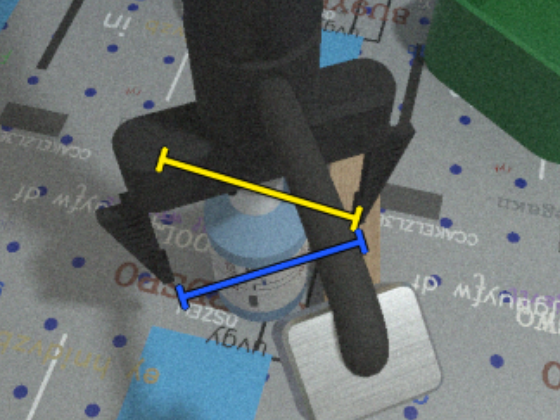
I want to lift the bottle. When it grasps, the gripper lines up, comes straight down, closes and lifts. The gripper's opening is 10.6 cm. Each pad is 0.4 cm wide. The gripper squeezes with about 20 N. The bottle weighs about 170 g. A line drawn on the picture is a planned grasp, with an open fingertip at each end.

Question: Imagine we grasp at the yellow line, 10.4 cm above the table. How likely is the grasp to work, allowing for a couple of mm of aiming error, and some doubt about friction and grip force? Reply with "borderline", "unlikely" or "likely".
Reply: likely
